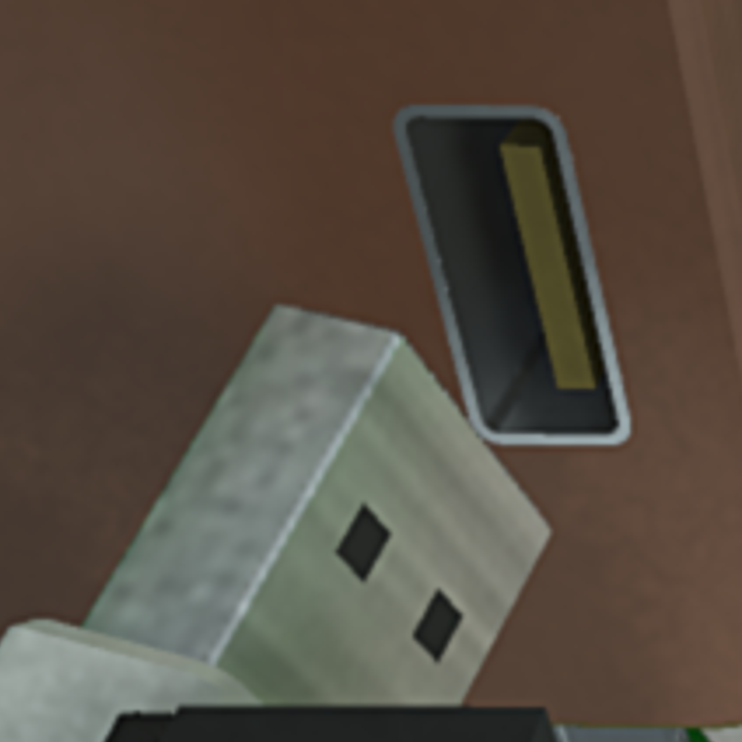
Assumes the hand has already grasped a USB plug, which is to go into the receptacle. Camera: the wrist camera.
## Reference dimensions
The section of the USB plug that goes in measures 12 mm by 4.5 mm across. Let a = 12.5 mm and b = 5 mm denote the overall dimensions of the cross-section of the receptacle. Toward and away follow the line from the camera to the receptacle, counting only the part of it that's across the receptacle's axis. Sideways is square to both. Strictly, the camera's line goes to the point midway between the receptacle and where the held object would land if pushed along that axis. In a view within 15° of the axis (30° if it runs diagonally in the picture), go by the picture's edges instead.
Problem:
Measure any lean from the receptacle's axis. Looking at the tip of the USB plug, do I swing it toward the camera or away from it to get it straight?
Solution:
Away

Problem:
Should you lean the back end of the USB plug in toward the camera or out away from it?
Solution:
toward

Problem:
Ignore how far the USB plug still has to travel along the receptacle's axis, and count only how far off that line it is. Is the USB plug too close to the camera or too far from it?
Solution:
Too close

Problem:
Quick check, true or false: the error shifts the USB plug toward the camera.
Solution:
True

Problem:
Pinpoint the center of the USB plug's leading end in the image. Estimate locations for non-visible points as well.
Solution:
(423,419)

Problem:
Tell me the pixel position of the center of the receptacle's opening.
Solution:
(516,281)

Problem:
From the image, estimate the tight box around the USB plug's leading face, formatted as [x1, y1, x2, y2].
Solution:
[273, 296, 557, 529]

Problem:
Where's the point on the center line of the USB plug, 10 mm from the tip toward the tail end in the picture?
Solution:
(272,687)

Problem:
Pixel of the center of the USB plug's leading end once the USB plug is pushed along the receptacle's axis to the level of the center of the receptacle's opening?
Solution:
(524,265)

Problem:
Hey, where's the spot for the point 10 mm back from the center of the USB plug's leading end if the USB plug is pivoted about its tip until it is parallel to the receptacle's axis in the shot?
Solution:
(306,597)
